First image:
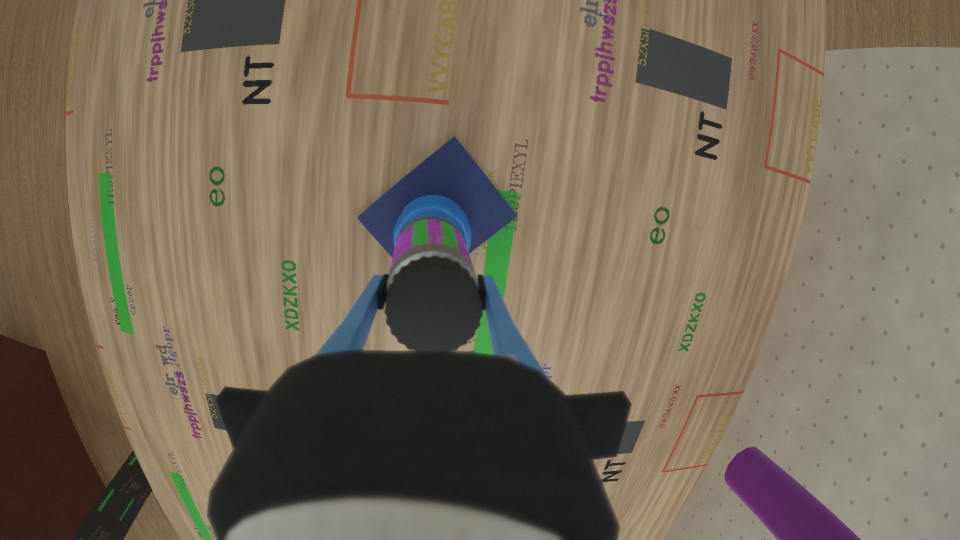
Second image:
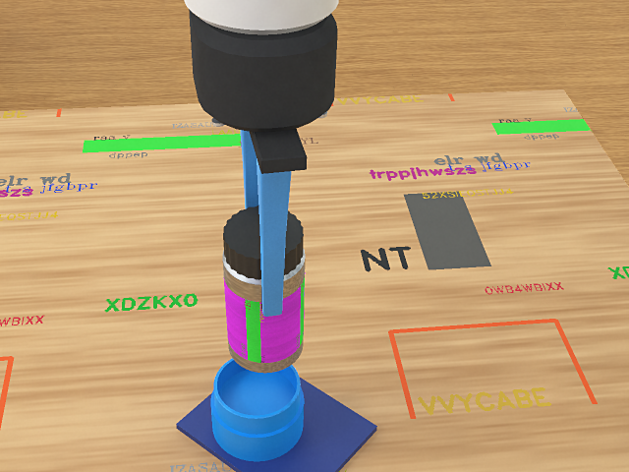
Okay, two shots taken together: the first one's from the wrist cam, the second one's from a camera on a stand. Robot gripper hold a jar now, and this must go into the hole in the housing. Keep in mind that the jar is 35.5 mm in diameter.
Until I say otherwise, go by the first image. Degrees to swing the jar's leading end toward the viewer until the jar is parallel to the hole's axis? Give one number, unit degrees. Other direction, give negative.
-1
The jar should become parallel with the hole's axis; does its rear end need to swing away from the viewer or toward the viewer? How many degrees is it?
toward, 1 degree
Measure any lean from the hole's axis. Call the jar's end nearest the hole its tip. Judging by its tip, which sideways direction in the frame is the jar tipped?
Left
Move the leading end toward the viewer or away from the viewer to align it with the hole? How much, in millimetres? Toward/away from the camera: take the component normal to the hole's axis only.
away, 5 mm
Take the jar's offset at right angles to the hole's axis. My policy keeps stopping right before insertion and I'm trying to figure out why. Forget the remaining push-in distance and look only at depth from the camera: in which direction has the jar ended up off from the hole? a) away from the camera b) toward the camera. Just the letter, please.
b
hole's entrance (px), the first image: [431, 244]
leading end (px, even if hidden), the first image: [430, 249]
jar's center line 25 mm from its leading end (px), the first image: [431, 265]
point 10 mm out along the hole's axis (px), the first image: [431, 249]
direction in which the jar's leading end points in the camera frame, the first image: [-0.13, -0.34, 0.93]
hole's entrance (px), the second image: [257, 383]
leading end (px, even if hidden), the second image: [265, 346]
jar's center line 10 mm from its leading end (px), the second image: [265, 332]
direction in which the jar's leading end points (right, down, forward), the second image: [-0.02, 0.74, 0.67]
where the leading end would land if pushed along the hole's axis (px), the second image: [266, 381]
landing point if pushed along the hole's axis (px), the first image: [431, 236]
